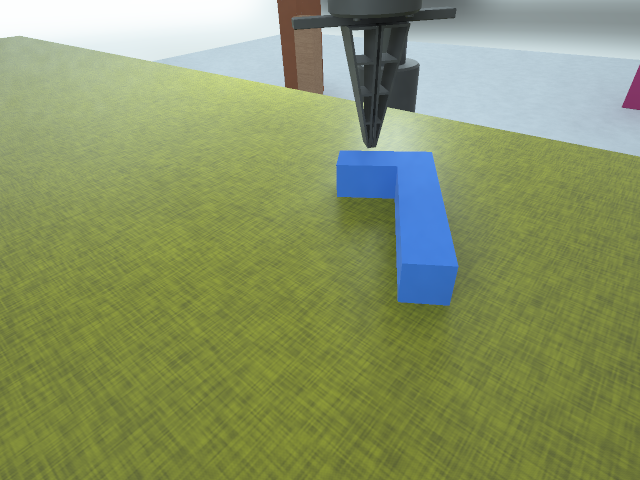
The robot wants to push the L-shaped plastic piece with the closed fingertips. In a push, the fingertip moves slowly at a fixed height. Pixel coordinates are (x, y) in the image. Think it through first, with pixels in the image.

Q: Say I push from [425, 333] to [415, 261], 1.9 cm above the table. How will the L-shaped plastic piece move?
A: Center of mass: [403, 202]
Looking along the push, its line passes 0.1 cm right of the center of mass.
That leaves almost no lever to turn it.
Answer: It slides along with almost no turn.
